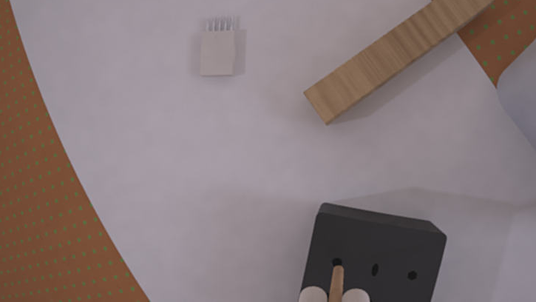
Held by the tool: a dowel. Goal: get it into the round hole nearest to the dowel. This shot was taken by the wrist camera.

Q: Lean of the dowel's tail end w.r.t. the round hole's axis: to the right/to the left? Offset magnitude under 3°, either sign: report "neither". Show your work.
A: Tip at (338,270)
30 mm back along its center line: (336,290)
If it were straight, that would be at (336,296)
The difference has a component of 0.9 px to the left
At about 2.92 px/mm, that's 0.9 / 2.92 = 0.3 mm
Its tail end leans asin(0.3 / 30) = 1° that way, so its tip points to the right
So: neither

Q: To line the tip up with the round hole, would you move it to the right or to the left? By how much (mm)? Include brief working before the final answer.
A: Tip at (338,270), round hole at (336,263)
Gap along the axis ≈ 10.4 mm
Pushed straight in, it lands at (338,263)
Its miss has a component of 2.1 px to the right
Scale that way ≈ 2.27 px/mm
Offset = 2.1 / 2.27 = 0.9 mm
So: Left, 0.9 mm

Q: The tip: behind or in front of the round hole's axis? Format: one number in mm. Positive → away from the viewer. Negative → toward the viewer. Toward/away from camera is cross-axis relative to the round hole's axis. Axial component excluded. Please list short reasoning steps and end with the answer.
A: Tip at (338,270), round hole at (336,263)
Gap along the axis ≈ 10.4 mm
Pushed straight in, it lands at (338,263)
Its miss has a component of 0.0 px away from the viewer
Scale that way ≈ 2.12 px/mm
Offset = 0.0 / 2.12 = 0.0 mm
So: 0.0

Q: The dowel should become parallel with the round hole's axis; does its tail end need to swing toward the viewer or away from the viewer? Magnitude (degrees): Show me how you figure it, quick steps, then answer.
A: If it were straight, the dowel would be seen about 18° from end-on
It's seen about 14° from end-on
Its tail end leans 18 - 14 = 4° toward the viewer, so its tip points away from the viewer
So: Away, 4°
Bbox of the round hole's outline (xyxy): [331, 258, 341, 267]
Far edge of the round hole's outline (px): (336,267)
